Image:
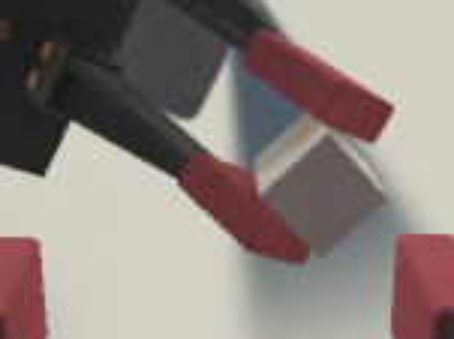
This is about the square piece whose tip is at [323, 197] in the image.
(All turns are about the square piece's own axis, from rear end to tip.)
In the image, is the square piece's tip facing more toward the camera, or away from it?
toward
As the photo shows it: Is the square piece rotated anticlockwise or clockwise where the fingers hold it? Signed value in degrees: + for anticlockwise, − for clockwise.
-19
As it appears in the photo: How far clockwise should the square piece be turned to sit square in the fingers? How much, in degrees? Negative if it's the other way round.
-19
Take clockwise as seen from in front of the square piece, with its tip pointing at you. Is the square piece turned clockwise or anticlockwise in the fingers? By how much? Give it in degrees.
clockwise, 19 deg
